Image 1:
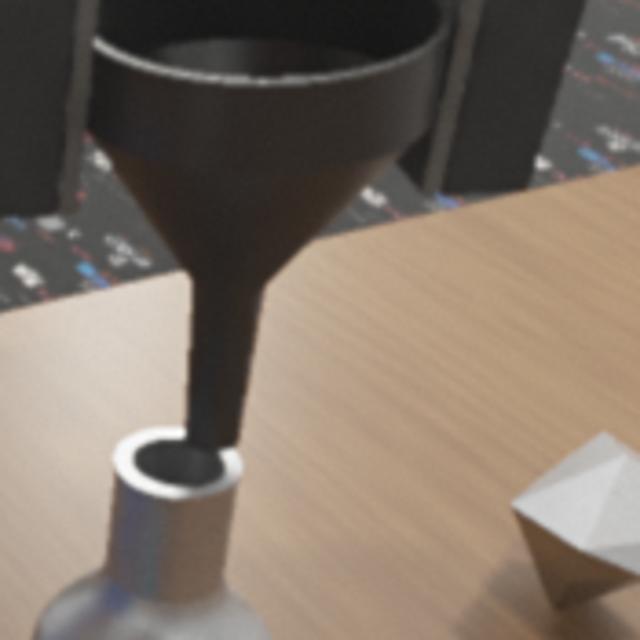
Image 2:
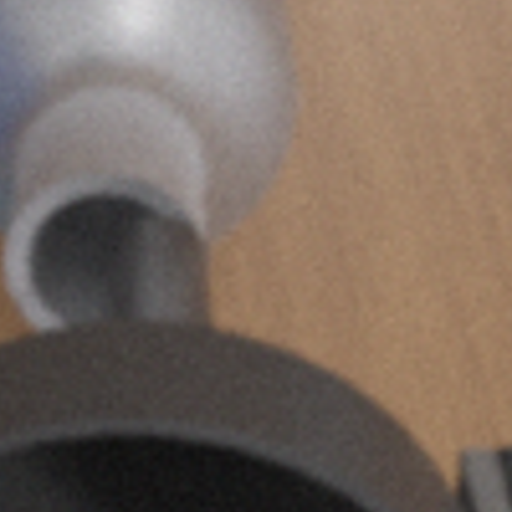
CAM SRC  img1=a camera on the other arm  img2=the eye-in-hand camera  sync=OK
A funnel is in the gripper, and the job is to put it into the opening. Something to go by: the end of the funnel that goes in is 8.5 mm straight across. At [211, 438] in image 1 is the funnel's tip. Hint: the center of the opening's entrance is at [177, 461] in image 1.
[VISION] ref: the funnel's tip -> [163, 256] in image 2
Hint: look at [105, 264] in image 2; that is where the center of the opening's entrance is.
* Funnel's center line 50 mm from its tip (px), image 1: [253, 57]
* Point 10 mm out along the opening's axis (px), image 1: [186, 394]
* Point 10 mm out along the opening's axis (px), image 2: [101, 327]
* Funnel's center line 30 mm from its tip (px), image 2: [150, 474]
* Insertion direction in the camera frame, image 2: [0.03, -0.43, 0.90]
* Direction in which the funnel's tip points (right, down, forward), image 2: [0.05, -0.43, 0.90]
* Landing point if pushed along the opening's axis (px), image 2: [163, 244]
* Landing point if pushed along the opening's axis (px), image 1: [209, 452]
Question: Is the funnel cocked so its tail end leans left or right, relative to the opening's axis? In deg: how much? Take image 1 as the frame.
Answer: Left, 1°
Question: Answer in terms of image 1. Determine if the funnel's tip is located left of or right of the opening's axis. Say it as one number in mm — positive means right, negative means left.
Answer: +3.6
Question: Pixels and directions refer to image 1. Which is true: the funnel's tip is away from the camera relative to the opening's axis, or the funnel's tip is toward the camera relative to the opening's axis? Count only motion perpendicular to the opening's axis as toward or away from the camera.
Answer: Away
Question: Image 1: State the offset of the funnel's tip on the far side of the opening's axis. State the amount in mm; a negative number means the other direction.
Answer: +3.0
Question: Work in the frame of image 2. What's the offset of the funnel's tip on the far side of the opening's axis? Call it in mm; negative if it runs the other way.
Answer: -1.8
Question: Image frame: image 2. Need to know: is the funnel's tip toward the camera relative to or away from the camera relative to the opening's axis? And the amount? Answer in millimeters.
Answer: Toward, 1.8 mm
